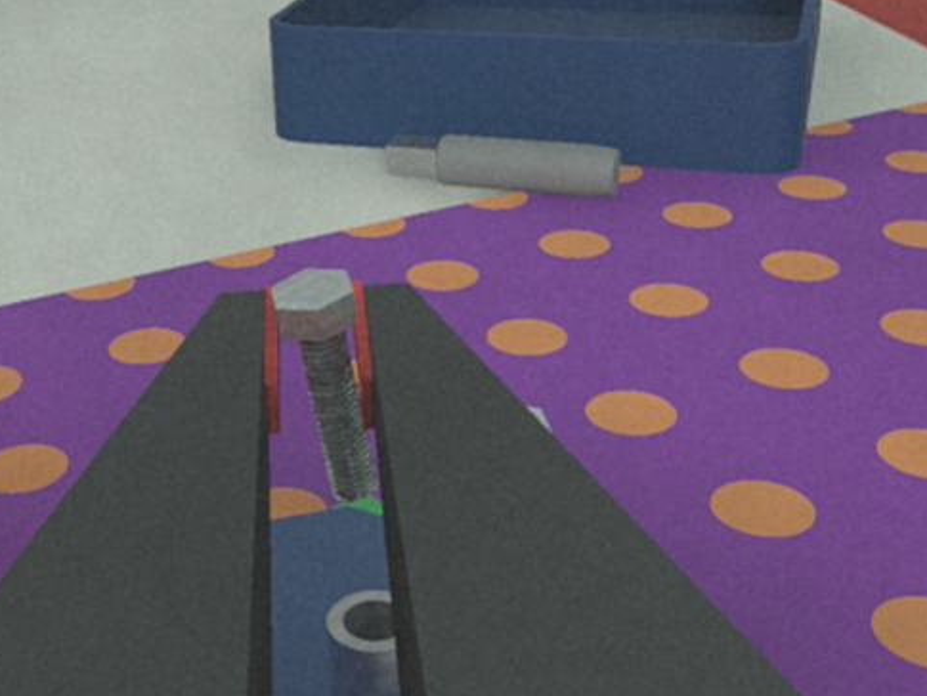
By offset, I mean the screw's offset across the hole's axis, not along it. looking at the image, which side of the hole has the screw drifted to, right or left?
left
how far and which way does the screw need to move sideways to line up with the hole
1.1 mm right
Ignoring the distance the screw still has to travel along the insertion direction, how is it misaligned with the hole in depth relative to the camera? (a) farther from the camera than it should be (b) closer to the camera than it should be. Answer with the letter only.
a
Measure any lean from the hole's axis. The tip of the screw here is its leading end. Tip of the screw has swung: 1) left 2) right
2
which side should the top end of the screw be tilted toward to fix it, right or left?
right
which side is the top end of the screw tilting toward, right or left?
left
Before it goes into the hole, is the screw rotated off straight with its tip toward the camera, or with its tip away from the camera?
It's rotated with its tip away from the camera.
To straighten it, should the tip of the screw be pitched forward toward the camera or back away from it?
The tip should be pitched forward toward the camera.
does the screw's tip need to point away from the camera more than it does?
no
